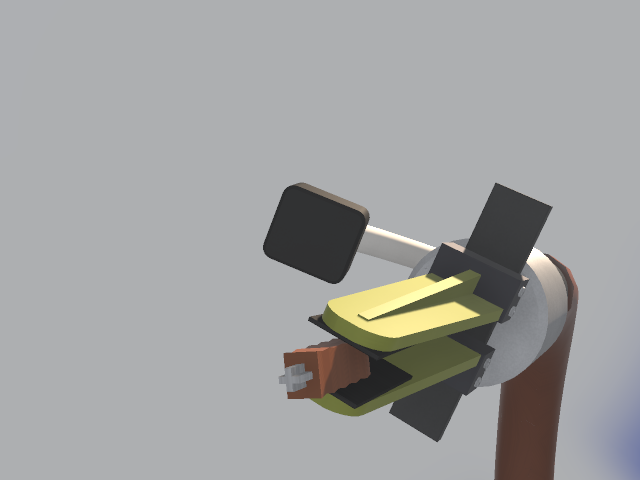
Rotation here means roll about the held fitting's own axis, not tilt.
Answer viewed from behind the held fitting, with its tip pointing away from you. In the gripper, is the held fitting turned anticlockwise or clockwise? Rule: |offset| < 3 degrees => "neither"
Clockwise
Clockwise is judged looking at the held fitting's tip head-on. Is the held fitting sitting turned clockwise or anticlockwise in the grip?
Anticlockwise
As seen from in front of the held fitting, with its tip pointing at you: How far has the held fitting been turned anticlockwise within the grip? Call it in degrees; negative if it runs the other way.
32
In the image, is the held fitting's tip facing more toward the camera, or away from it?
Toward
